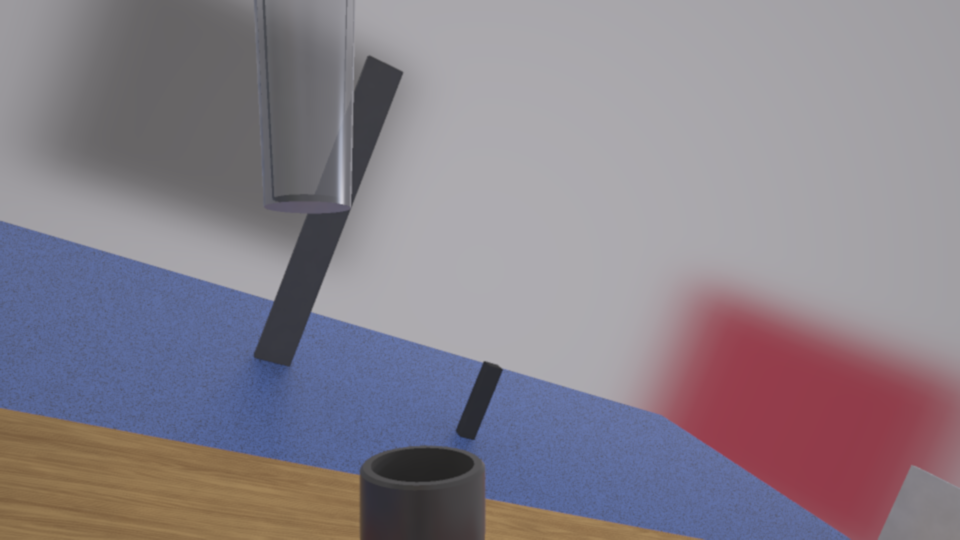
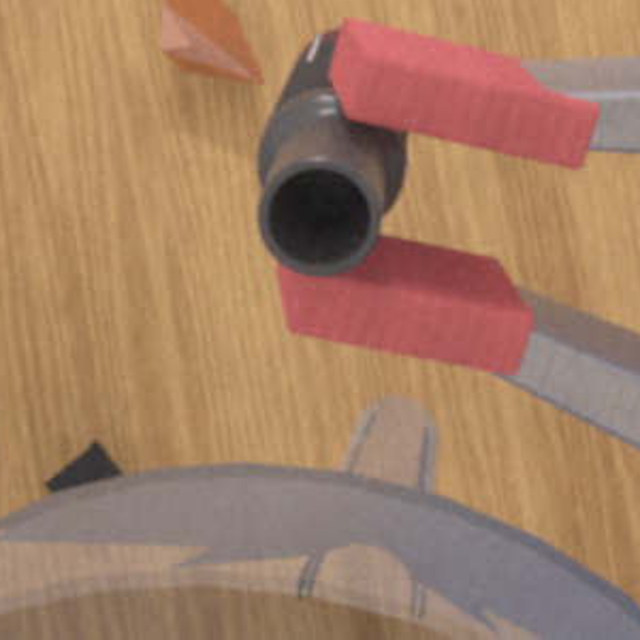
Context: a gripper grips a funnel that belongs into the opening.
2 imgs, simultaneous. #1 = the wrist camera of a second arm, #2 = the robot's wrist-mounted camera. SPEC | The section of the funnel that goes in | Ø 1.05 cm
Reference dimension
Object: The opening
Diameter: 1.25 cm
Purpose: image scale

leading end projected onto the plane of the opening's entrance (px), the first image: [310, 505]
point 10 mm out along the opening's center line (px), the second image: [313, 244]

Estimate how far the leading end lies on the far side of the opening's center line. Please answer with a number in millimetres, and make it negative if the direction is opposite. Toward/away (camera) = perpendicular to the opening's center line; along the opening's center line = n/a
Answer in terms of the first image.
-11.0

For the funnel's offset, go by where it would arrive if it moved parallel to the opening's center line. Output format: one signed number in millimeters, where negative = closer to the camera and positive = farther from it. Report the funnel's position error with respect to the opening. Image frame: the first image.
-11.0
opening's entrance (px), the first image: [422, 463]
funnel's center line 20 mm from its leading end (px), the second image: [373, 540]
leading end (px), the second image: [396, 434]
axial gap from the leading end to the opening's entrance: 30.0 mm

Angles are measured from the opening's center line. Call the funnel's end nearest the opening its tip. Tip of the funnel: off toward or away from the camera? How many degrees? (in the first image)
Toward, 4.9°

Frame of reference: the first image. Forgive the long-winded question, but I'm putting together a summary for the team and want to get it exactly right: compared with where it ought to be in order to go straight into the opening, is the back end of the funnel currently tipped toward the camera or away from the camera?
Away
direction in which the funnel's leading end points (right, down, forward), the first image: [0.03, 1.00, -0.05]

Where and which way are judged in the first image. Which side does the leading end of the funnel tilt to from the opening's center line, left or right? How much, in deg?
0.7° right

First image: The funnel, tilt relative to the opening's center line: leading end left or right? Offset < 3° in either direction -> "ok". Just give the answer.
ok
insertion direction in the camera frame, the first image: [0.00, 1.00, 0.03]
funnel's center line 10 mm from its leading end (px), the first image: [306, 108]
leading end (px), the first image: [308, 207]

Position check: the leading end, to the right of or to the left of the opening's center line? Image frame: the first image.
left

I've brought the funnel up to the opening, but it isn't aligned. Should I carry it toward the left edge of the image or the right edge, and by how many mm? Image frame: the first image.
The right edge, 12.2 mm
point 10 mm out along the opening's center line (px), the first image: [422, 381]
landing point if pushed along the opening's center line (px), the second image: [400, 323]
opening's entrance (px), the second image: [319, 218]

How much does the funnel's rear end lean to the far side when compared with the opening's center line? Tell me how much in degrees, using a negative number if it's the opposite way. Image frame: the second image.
0.8

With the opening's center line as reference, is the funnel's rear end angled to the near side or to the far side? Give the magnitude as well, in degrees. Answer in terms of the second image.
0.8° to the far side
